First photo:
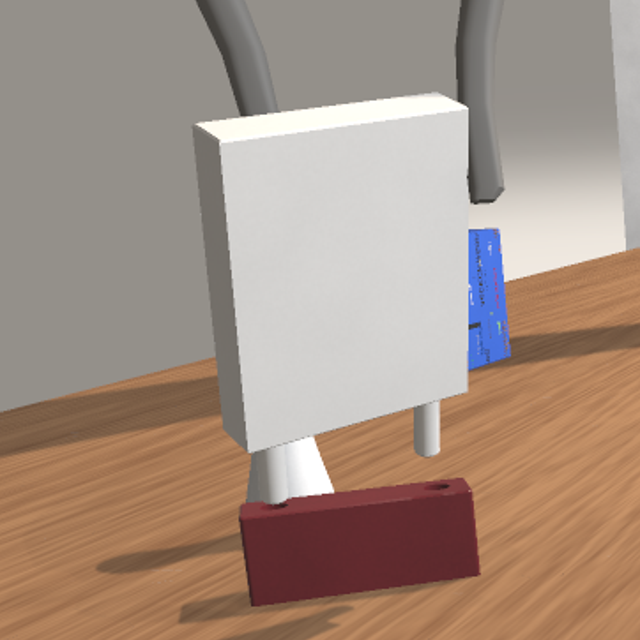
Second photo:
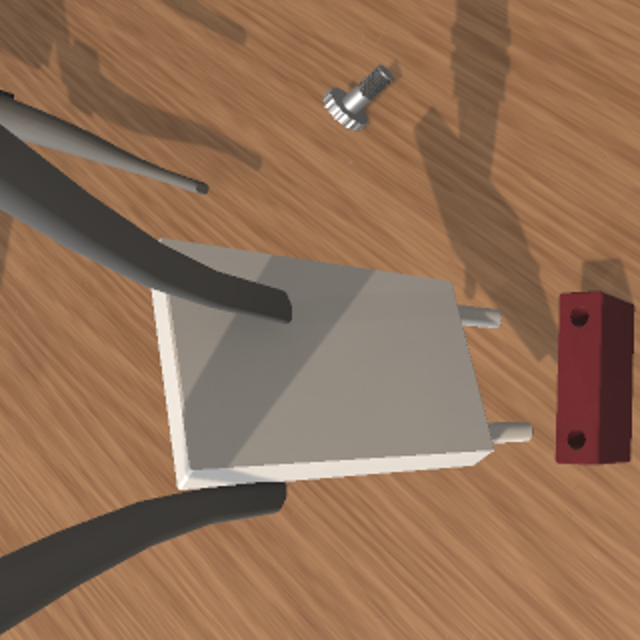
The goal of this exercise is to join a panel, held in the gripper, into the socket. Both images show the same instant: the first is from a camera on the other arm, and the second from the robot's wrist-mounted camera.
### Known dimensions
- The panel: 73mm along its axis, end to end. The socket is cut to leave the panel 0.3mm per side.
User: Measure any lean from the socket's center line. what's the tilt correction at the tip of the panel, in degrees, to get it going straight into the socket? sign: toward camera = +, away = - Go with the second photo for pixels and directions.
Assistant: -19°
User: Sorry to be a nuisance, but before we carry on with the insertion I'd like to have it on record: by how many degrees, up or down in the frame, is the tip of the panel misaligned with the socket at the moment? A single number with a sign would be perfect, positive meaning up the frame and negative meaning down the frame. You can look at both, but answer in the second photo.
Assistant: +5°
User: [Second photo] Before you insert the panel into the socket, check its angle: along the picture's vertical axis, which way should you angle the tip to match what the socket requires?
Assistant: Down
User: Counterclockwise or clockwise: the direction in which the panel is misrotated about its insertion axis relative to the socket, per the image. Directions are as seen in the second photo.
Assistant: counterclockwise
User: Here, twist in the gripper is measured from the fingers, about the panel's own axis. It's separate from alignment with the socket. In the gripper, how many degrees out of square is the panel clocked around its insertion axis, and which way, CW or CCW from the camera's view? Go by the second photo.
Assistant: 24° CCW
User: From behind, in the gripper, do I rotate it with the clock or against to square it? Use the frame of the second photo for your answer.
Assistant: with
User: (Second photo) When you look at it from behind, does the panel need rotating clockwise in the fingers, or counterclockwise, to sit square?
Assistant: clockwise
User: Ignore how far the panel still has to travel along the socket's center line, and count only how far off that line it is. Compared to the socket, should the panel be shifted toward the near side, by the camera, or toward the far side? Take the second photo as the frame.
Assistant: Toward the near side, 15.3 mm.
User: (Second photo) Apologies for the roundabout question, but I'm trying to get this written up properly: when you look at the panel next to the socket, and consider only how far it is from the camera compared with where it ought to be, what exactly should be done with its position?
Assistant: Move it closer to the camera
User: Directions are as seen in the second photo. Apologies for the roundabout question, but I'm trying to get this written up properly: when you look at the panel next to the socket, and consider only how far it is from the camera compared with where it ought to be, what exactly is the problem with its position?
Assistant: It's too far from the camera
